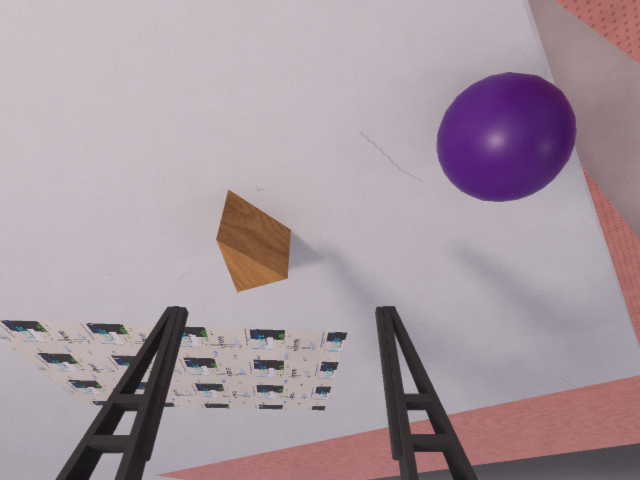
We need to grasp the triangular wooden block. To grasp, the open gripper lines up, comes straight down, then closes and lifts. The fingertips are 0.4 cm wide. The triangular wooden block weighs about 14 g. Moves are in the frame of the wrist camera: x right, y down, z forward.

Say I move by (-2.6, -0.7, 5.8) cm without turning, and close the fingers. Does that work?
No

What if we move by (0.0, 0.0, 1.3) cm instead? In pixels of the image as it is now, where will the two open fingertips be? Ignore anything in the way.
(200, 302) and (370, 302)

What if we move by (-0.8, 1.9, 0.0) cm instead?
(163, 365) and (351, 364)
